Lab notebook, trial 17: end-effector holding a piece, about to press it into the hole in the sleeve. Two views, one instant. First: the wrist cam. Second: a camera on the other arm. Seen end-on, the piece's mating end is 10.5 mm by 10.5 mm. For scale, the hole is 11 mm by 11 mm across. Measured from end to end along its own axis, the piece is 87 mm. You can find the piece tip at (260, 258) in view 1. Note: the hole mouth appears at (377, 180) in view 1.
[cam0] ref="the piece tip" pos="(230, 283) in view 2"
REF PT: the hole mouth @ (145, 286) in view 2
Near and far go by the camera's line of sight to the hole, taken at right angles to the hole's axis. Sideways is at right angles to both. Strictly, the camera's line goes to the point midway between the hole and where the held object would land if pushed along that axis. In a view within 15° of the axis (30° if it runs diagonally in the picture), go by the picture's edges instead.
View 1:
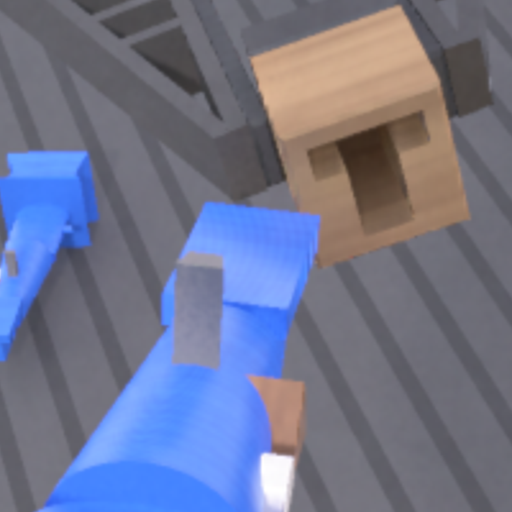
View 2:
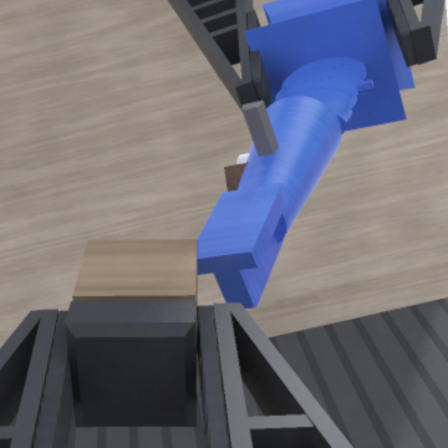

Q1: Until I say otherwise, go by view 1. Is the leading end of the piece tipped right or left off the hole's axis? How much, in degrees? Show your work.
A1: Leading end at (260, 258)
30 mm back along its center line: (193, 427)
If it were straight, that would be at (321, 456)
The difference has a component of 108.3 px left
At about 12.55 px/mm, that's 108.3 / 12.55 = 8.6 mm
Its rear end leans asin(8.6 / 30) = 17° that way, so its leading end points right
Answer: 17° right
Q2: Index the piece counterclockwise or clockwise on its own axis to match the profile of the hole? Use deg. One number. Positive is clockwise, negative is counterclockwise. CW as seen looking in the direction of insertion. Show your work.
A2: Across its leading end, its midline runs from (207, 251) to (314, 265)
Matched to the hole, that would run from (209, 267) to (312, 248)
So it's rolled about 19° clockwise
Answer: -19
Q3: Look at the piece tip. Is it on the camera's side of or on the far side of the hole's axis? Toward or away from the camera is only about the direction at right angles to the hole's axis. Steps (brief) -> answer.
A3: View 1: leading end at (260, 258), hole at (377, 180)
View 2: leading end at (230, 283), hole at (145, 286)
Let g be the gap along the axis, d the offset away from view 1's camera, and s the offset to the right in view 1
s ≈ -12.5 mm
In view 1 it looks 2.0 mm out along the axis: 0.53 g + 0.84 d + 0.06 s = 2.0
In view 2 it looks 2.1 mm out along the axis: 0.48 g - 0.87 d - 0.09 s = 2.1
Solving: g = 3.7 mm, d = 0.9 mm
Answer: Far side
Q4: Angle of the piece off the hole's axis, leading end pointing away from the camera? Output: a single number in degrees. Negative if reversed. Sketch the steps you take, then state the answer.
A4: Leading end at (260, 258)
30 mm back along its center line: (193, 427)
If it were straight, that would be at (321, 456)
The difference has a component of 57.3 px towards the camera
At about 9.8 px/mm, that's 57.3 / 9.8 = 5.8 mm
Its rear end leans asin(5.8 / 30) = 11° that way, so its leading end points away from the camera
Answer: +11
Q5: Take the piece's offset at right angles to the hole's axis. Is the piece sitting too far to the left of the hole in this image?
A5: Yes
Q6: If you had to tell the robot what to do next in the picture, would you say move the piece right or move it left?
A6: I'd say move it right.
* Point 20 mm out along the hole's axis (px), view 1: (427, 298)
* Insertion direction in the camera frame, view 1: [-0.11, -0.66, 0.75]
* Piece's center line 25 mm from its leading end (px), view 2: (271, 193)
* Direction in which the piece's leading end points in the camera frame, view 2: [-0.31, 0.61, -0.73]
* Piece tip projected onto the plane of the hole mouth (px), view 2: (231, 295)
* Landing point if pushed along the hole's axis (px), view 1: (254, 237)
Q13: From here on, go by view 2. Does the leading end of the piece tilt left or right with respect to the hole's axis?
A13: Left
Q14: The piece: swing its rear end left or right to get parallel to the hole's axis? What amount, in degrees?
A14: 17° left
